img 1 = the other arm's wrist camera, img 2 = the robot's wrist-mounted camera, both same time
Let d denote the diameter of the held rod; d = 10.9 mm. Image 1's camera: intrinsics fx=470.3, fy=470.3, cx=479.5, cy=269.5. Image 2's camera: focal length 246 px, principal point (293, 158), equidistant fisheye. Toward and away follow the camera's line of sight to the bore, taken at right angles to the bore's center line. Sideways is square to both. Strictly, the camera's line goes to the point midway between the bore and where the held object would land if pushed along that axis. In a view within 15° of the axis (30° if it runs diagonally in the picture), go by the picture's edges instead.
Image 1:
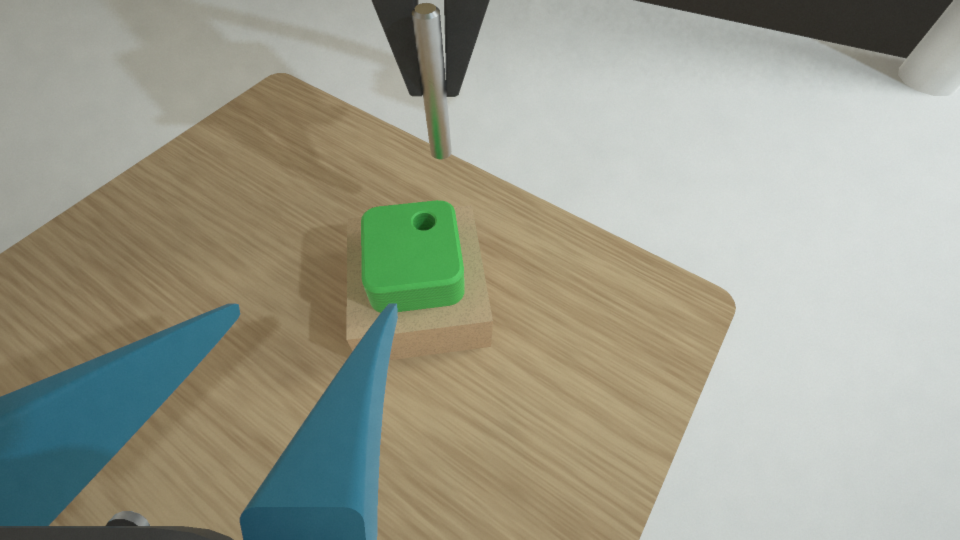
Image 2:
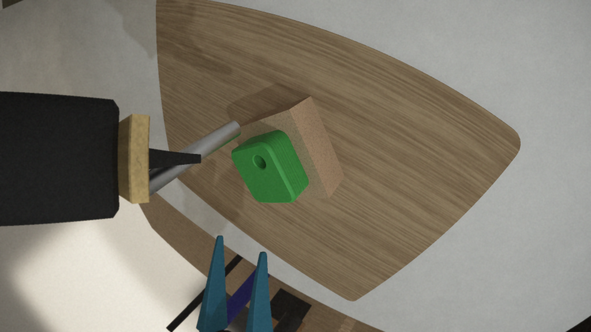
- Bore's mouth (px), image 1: (423, 220)
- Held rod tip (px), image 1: (441, 153)
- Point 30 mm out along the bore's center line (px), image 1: (417, 178)
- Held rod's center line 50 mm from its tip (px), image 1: (431, 65)
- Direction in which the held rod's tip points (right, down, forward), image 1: [0.01, 0.54, 0.84]
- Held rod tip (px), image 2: (236, 127)
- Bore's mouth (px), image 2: (259, 162)
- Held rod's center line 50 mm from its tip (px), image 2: (170, 169)
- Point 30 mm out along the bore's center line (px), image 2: (230, 185)
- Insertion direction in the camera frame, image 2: [0.53, -0.49, 0.69]
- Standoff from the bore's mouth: 13 mm
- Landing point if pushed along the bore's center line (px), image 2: (250, 118)
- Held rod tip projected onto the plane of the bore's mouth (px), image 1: (442, 172)
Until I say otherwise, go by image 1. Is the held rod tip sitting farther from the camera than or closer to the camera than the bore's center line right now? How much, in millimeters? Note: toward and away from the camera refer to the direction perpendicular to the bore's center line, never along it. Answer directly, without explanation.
Farther, 32 mm
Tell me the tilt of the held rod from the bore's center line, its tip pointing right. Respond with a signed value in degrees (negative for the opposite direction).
1
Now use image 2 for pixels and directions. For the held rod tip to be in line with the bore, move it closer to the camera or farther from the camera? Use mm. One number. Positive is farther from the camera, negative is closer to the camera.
19
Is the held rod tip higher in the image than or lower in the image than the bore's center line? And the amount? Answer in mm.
Higher, 28 mm
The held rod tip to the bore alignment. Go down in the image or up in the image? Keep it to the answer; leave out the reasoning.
Down
